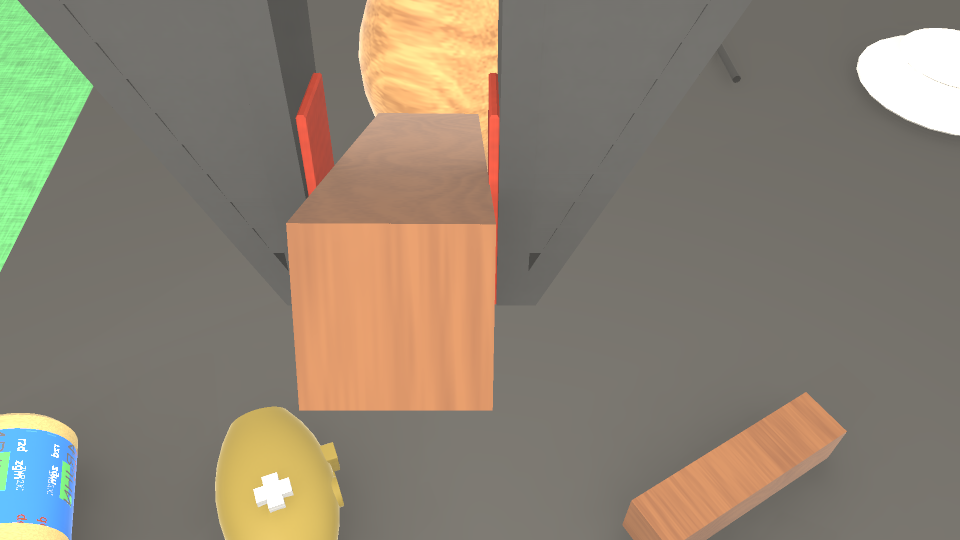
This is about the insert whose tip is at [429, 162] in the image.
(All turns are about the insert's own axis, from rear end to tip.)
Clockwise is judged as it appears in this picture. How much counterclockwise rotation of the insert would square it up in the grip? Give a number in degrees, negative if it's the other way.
1
